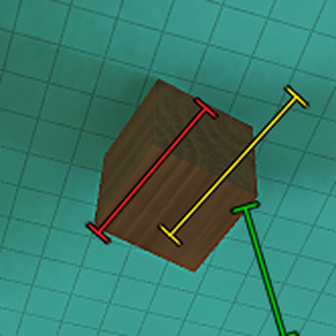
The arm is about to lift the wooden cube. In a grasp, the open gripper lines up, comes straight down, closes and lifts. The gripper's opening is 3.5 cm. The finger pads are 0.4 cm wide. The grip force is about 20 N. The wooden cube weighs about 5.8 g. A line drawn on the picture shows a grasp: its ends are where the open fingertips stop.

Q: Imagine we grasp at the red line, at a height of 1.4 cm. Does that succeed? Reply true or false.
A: true
